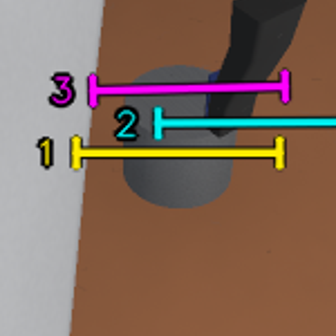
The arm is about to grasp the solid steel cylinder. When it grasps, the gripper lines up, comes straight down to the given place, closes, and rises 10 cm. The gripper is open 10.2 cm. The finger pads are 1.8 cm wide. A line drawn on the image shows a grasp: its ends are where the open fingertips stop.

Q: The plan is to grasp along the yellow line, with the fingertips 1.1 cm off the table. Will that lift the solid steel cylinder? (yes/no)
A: yes
